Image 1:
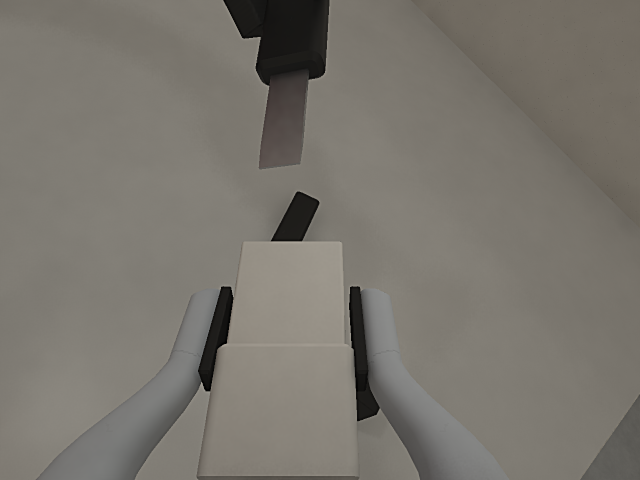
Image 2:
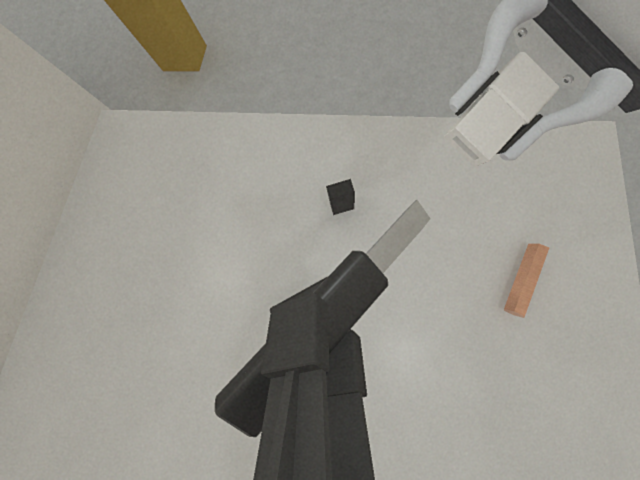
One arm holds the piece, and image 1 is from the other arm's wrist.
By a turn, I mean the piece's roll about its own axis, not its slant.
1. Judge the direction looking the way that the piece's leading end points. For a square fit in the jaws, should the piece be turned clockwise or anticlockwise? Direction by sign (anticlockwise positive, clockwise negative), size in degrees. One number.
-22
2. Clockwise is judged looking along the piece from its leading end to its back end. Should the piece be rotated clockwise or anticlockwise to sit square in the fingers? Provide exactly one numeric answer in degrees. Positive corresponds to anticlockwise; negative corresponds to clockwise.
+22
